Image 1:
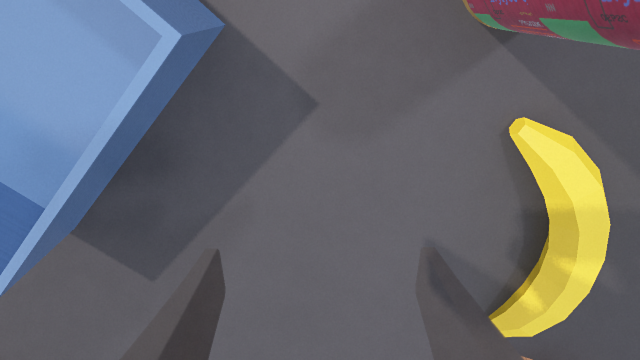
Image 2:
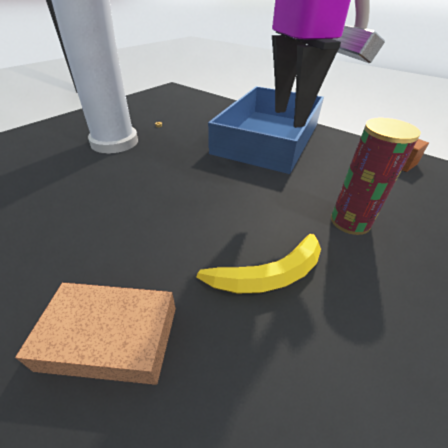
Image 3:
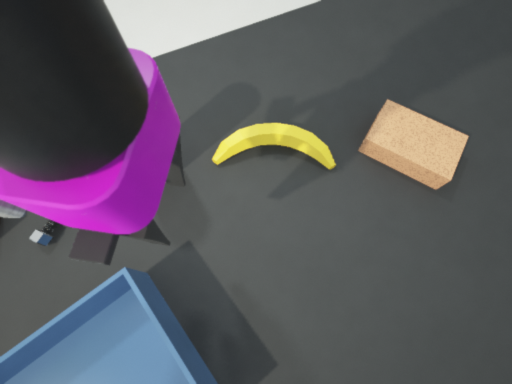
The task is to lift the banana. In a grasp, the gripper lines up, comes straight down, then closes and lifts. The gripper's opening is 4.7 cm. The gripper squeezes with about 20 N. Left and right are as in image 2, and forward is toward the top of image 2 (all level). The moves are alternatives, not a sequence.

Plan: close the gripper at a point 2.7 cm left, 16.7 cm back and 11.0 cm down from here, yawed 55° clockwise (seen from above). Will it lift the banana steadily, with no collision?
No.

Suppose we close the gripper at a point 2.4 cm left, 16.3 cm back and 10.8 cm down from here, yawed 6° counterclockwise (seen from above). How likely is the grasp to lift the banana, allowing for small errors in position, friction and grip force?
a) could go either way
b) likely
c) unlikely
b

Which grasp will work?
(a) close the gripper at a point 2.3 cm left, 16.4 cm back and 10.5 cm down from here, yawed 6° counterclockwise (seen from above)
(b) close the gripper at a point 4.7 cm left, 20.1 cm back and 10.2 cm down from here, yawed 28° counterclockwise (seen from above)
(a)

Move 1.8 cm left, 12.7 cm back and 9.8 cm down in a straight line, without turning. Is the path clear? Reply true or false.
false

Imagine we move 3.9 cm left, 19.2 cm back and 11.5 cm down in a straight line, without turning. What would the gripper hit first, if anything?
The banana
